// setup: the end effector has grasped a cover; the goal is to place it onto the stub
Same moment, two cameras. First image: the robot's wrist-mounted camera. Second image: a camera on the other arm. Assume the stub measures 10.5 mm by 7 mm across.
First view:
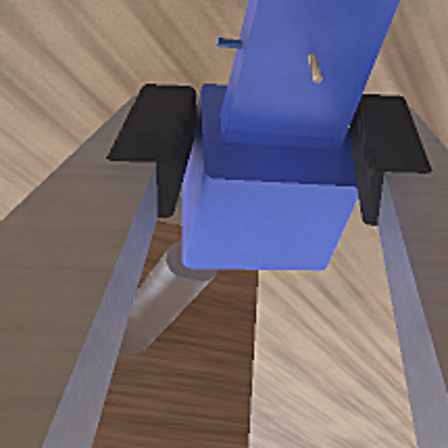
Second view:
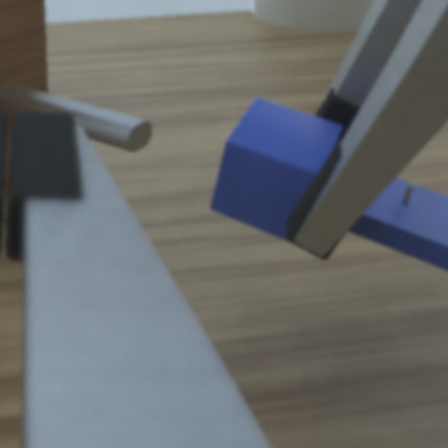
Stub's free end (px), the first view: (193, 260)
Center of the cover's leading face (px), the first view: (252, 219)
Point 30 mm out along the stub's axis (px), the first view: (257, 185)
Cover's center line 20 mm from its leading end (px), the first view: (281, 127)
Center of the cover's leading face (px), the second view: (233, 151)
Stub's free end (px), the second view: (140, 136)
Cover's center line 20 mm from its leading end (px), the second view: (325, 186)
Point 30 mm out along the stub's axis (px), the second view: (253, 169)
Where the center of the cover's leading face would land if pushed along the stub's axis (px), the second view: (137, 124)
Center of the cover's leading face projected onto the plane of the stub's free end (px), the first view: (196, 279)
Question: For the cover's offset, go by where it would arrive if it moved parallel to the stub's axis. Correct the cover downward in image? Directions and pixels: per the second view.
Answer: Yes
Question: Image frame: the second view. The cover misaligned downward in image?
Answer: No
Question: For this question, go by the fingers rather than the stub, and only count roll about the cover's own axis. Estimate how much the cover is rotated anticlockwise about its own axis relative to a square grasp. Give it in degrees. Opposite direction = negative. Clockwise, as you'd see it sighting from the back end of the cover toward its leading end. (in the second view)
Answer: +9
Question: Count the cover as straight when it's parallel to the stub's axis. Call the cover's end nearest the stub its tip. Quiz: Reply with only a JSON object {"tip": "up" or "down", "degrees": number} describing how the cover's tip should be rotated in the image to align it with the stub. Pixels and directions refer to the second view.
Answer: {"tip": "down", "degrees": 5}
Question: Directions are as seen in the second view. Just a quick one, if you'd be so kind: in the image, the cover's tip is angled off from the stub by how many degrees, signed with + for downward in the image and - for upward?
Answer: -5°
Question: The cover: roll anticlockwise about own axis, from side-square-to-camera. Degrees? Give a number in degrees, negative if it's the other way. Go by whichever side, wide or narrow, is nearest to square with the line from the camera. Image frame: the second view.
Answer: +33
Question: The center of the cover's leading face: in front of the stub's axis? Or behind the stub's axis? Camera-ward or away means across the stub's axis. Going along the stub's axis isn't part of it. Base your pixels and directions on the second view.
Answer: In front
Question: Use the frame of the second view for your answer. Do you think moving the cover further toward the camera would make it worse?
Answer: Yes
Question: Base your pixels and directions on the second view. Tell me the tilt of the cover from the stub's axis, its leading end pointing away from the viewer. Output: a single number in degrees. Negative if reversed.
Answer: -16
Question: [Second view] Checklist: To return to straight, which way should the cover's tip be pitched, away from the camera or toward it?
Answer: The tip should be pitched 16° away from the camera.
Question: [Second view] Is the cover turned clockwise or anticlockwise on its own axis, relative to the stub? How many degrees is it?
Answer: 5 deg anticlockwise
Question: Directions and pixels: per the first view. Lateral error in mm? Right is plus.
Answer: 1.2 mm
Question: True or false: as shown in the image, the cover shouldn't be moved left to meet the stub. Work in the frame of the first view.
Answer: False
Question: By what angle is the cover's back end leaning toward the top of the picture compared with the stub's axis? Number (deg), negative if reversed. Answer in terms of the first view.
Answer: +11
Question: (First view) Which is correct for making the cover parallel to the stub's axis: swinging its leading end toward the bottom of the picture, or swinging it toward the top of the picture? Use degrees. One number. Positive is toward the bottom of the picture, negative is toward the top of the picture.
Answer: -11
